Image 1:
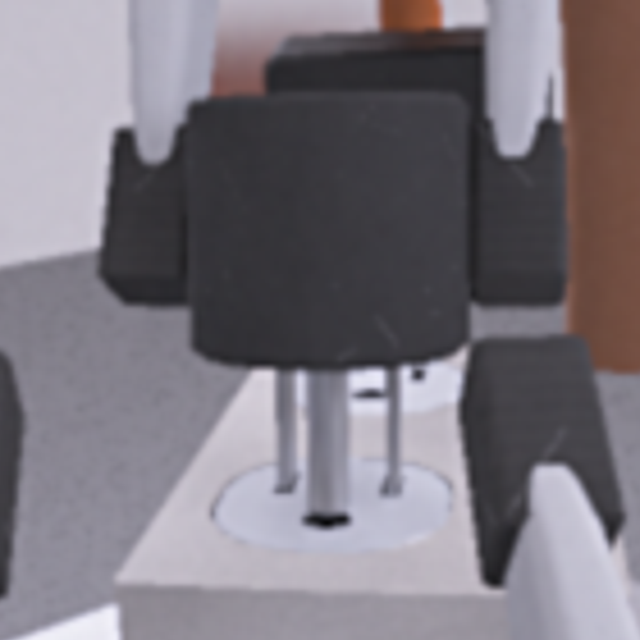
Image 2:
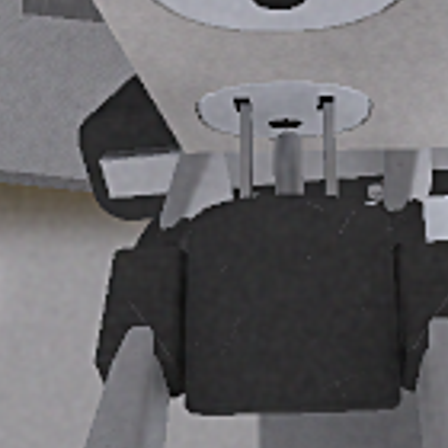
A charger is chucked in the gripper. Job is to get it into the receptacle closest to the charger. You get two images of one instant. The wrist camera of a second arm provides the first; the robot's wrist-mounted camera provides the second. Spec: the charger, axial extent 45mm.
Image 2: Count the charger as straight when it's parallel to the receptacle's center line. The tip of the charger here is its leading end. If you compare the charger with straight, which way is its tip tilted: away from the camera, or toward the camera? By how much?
Away from the camera, 7 degrees
